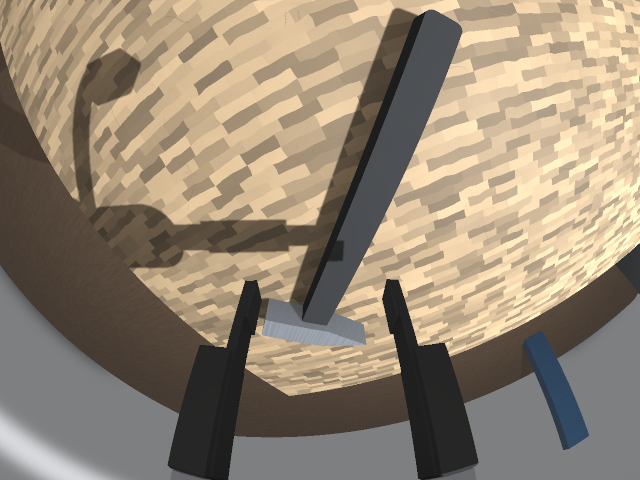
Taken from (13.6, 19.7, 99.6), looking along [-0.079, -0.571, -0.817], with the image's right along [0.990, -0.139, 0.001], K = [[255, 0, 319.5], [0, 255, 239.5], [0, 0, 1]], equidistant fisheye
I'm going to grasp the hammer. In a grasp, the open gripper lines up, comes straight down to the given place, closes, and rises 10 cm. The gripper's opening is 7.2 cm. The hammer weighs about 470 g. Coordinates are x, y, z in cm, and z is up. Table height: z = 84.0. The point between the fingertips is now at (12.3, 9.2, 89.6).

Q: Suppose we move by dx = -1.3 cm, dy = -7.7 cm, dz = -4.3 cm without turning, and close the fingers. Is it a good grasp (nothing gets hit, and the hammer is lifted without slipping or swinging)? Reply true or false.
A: false
